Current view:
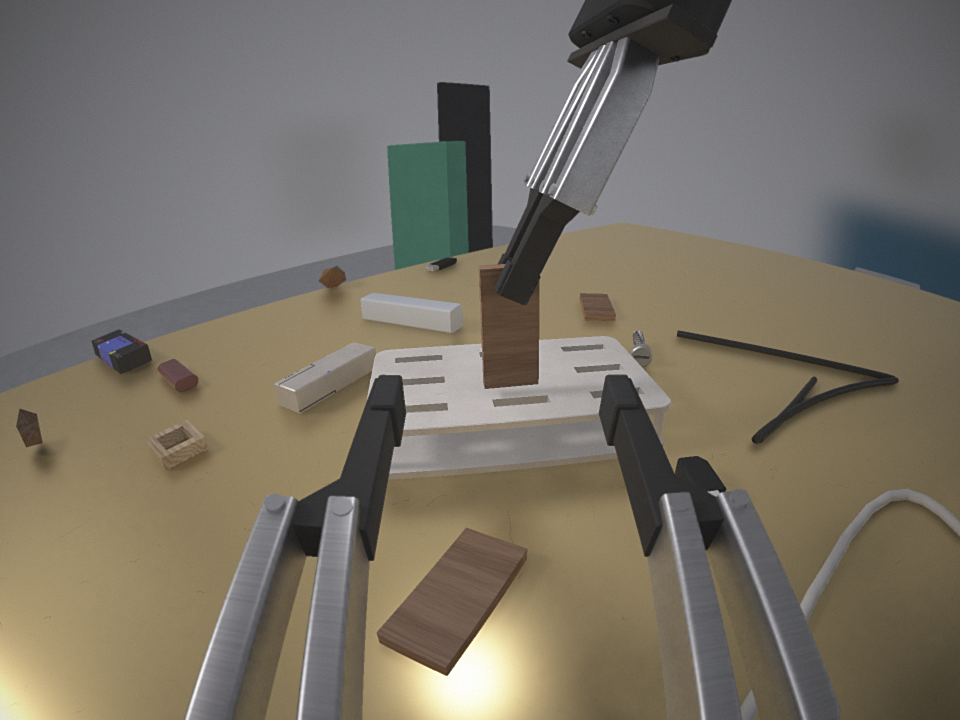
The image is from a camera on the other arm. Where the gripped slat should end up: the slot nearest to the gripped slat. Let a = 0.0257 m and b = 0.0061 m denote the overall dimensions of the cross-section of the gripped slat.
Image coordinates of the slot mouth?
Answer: (521, 400)
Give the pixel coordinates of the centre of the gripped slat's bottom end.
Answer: (510, 383)
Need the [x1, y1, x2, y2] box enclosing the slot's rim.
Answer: [492, 395, 550, 406]
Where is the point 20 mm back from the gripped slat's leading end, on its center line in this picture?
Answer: (510, 345)
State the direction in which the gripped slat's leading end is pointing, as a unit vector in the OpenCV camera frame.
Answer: [0.04, 0.90, 0.43]
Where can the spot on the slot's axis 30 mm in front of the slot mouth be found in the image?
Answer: (522, 341)
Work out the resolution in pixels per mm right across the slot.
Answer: 2.1
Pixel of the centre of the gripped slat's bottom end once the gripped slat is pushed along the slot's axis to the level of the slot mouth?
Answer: (510, 393)
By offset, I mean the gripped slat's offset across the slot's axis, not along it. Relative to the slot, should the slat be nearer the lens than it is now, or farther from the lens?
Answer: Nearer
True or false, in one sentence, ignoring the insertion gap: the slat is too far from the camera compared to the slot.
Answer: True, it is too far from the camera.
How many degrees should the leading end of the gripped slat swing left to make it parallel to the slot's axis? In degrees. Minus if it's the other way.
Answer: 1
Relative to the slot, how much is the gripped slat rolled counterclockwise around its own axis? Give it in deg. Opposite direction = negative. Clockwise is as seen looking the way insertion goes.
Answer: 0
